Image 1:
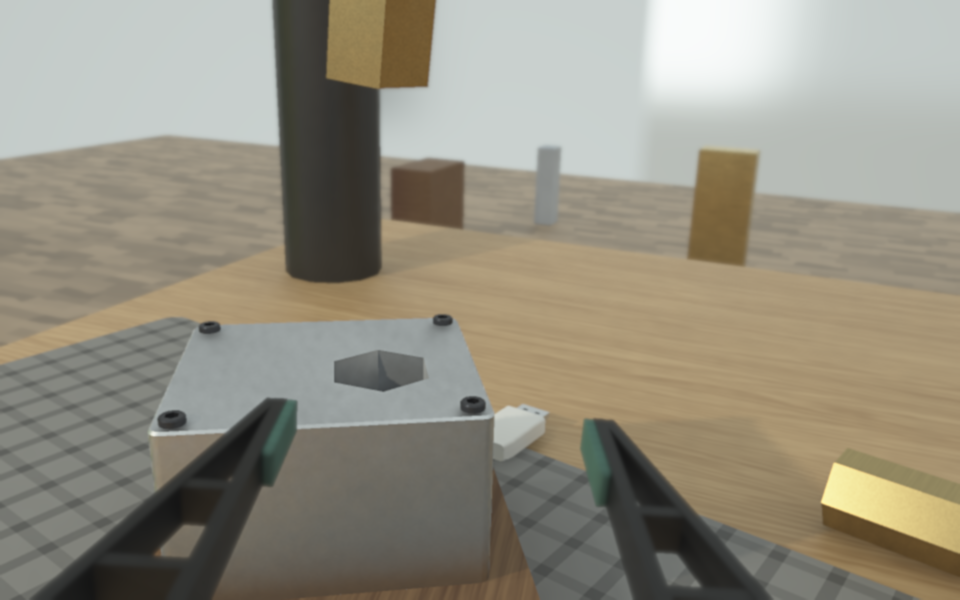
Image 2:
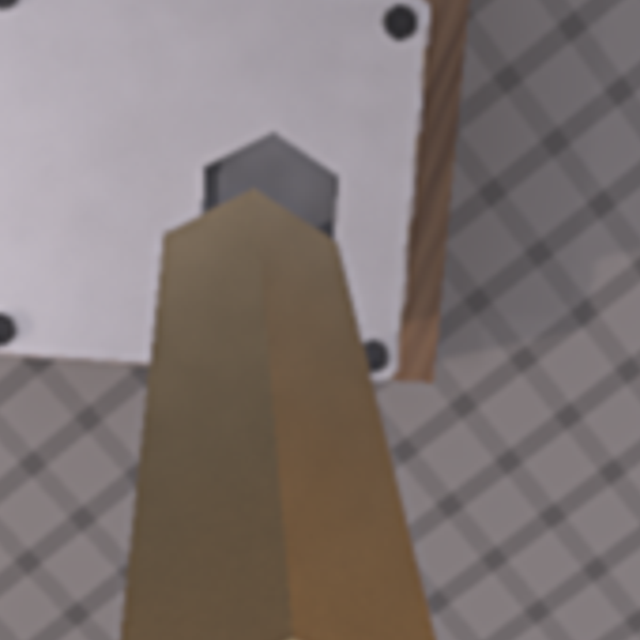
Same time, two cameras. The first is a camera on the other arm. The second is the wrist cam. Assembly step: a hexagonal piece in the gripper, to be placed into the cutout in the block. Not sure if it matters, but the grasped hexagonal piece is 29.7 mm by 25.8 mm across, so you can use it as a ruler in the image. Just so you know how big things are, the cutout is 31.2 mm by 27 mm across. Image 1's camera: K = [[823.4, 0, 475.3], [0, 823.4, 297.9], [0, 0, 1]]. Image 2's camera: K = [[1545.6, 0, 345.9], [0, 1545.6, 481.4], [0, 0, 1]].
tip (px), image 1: x=376, y=76
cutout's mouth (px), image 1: x=380, y=369
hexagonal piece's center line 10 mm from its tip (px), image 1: x=379, y=37
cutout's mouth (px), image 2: x=269, y=210
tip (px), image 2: x=248, y=286
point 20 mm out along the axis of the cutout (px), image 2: x=265, y=225
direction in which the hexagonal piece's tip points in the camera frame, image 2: [-0.08, -0.43, 0.90]
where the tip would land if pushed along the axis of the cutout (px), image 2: x=269, y=210
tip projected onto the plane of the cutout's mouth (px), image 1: x=380, y=369
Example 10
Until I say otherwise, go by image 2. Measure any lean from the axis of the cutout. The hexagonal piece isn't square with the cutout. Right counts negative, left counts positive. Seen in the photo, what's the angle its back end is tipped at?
-4°
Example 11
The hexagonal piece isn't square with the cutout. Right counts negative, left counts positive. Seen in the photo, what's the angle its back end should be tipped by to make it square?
4°
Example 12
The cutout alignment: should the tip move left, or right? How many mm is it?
0.0 mm
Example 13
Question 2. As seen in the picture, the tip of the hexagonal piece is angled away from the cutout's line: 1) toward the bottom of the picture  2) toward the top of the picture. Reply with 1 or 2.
2
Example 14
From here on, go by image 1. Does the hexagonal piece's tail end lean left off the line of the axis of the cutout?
no
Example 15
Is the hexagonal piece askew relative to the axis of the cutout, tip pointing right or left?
left
